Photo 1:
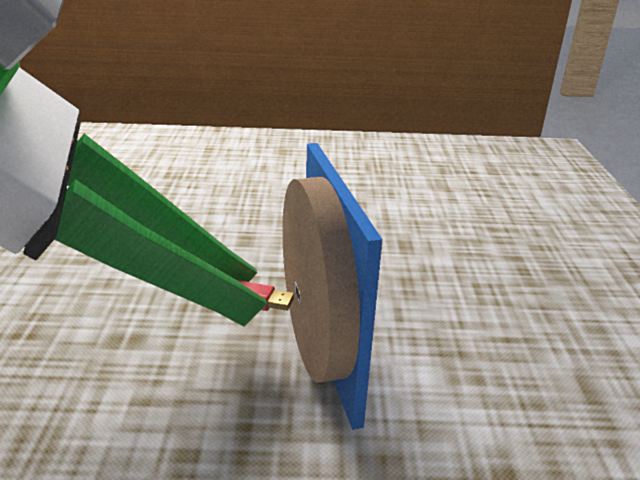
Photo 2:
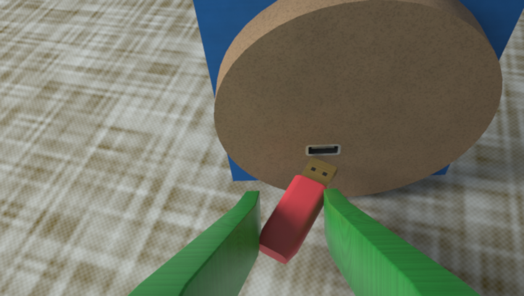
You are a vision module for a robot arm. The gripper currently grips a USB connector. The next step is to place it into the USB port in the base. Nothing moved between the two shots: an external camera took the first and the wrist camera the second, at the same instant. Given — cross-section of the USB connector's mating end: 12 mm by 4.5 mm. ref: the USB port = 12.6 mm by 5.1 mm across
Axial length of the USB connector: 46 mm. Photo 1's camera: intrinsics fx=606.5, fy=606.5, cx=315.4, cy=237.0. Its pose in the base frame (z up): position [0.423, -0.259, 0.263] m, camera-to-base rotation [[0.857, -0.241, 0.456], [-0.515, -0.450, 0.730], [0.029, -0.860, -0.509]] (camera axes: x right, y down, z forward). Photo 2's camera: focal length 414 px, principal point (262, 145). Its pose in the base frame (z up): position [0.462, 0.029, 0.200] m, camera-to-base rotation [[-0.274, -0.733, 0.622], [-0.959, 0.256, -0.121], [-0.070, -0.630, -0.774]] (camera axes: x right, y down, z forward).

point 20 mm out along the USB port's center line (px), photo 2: (327, 189)
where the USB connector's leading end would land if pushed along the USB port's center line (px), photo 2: (324, 157)
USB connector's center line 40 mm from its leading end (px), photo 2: (279, 241)
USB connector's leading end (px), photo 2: (324, 164)
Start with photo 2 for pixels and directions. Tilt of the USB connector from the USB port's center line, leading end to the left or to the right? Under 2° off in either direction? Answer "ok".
right
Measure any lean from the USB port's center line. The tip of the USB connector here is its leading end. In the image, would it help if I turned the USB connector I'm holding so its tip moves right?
No
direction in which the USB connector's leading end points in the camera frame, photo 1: [0.96, 0.13, -0.24]
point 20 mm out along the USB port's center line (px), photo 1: (263, 297)
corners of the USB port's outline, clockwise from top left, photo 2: (308, 146), (338, 145), (337, 153), (308, 154)
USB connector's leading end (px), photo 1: (291, 301)
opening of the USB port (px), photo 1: (297, 293)
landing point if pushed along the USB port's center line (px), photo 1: (298, 300)
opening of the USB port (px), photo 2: (323, 150)
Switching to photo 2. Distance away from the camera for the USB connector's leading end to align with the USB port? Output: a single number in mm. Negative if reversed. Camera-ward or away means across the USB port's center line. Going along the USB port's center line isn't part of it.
-5
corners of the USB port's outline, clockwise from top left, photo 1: (295, 283), (300, 295), (300, 303), (295, 290)
